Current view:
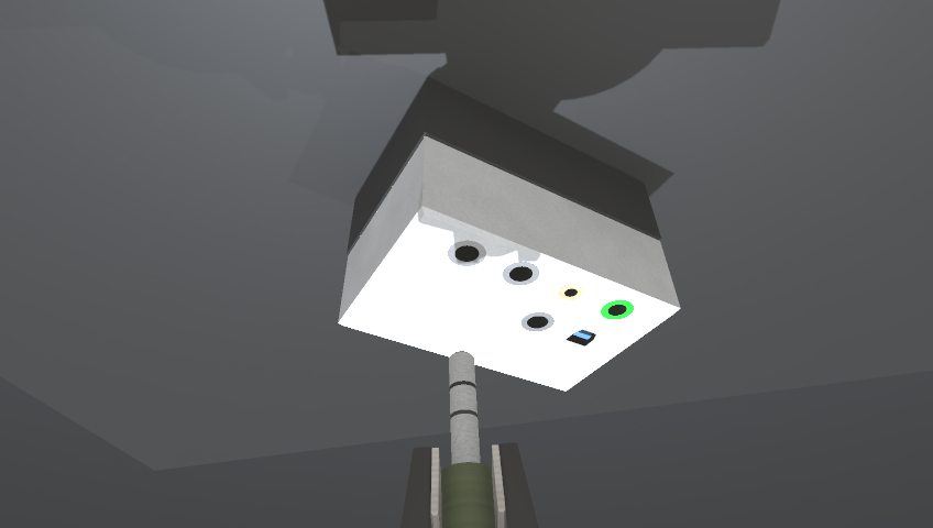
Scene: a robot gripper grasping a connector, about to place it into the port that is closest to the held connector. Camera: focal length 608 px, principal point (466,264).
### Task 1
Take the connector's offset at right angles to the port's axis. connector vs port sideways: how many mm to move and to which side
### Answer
1.9 mm, right

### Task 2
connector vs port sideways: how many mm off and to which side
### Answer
1.9 mm, left

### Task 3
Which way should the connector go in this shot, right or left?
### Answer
It should go right.

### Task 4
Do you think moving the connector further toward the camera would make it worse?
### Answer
No

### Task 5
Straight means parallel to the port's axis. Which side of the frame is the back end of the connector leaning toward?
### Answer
Right
